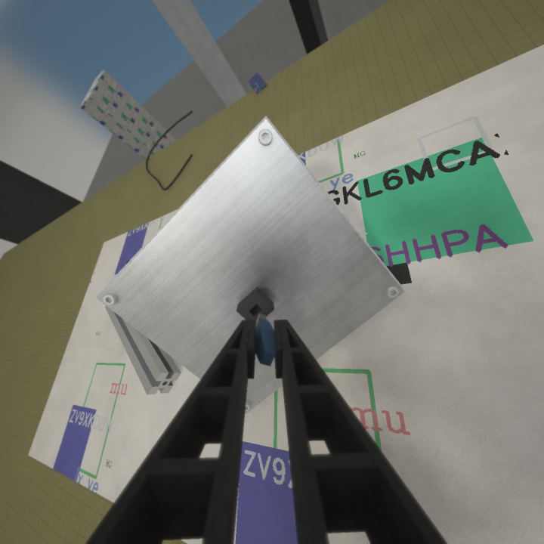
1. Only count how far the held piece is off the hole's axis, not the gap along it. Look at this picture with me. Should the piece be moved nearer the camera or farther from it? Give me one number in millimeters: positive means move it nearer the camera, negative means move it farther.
+4 mm

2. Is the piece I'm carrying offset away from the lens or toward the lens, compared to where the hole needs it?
It's offset away from the lens.

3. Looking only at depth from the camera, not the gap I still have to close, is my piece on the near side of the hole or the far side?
It's on the far side.

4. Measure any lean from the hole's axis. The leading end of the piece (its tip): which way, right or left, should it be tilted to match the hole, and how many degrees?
Right, 4°

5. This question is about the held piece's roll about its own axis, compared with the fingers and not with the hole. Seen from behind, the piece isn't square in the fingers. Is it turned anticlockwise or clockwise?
clockwise

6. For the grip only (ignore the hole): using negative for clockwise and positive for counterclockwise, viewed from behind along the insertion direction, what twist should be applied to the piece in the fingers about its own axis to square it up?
20°

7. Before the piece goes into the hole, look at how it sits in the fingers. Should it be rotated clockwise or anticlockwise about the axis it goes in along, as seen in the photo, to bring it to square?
It should be rotated anticlockwise.

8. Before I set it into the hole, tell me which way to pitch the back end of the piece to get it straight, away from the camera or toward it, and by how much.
Away from the camera by 6°

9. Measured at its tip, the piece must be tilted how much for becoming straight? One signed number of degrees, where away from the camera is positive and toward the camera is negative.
-6°

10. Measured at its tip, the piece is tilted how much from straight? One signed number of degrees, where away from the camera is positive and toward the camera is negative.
+6°

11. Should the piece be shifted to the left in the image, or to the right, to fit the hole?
It should be shifted to the left.

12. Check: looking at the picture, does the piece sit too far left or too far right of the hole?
Too far right

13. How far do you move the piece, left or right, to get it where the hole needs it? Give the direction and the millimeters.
3 mm left

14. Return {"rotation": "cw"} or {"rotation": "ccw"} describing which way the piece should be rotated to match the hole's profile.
{"rotation": "cw"}

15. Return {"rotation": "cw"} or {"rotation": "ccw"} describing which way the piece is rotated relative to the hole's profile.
{"rotation": "ccw"}

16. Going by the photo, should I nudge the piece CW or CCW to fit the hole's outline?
Nudge it 27° CW.
